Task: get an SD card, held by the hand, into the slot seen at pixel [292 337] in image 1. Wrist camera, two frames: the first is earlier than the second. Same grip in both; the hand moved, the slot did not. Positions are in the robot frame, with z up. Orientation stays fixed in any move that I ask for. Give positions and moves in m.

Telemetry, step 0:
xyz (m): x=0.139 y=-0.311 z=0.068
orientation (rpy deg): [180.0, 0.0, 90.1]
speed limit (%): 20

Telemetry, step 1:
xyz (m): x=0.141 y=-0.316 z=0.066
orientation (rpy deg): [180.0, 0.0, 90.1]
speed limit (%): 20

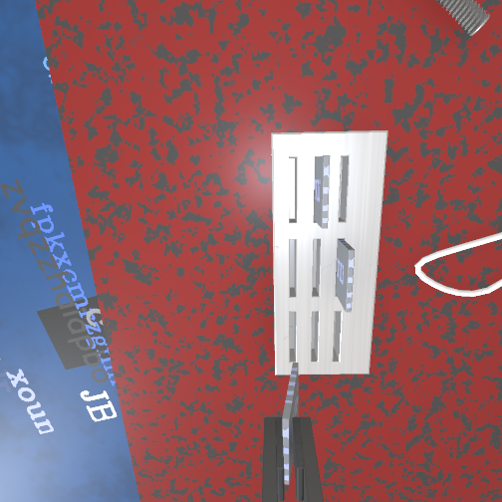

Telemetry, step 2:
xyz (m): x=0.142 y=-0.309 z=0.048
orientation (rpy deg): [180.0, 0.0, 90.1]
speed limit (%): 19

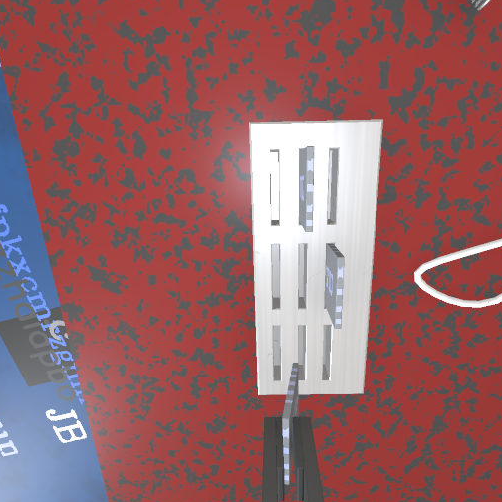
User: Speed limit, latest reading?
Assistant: 19%
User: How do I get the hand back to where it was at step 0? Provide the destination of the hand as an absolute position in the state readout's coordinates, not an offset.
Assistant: x=0.139 y=-0.311 z=0.068
